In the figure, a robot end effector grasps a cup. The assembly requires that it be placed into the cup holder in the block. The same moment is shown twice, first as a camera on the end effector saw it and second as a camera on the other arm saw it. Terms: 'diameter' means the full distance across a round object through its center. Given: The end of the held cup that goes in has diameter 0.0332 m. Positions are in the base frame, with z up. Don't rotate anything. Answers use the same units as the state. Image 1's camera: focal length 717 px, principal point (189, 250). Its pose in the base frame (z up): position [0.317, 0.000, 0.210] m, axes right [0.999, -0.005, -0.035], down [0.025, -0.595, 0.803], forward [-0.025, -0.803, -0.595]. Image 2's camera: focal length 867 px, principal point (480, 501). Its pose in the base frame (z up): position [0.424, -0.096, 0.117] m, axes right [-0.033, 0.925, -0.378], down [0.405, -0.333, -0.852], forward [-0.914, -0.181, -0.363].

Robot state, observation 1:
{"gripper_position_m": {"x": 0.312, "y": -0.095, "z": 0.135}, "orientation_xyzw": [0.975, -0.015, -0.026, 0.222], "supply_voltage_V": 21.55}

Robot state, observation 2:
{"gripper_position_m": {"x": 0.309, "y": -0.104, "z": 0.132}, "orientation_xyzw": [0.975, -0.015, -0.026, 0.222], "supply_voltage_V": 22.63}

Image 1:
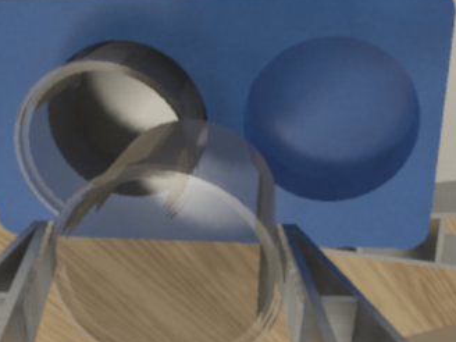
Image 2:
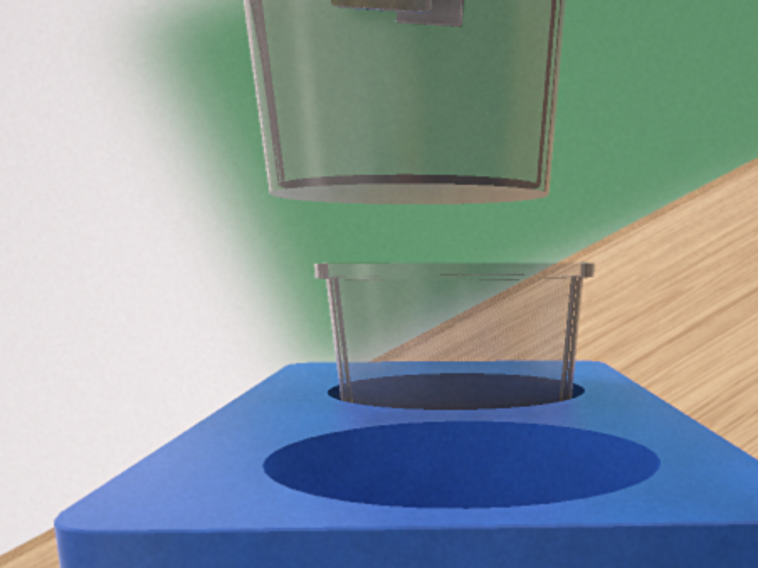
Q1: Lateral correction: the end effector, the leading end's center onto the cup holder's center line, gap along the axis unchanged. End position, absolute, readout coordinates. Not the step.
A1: {"x": 0.335, "y": -0.096, "z": 0.133}
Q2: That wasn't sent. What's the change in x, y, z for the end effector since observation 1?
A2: {"x": -0.003, "y": -0.009, "z": -0.003}
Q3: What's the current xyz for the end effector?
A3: {"x": 0.309, "y": -0.104, "z": 0.132}
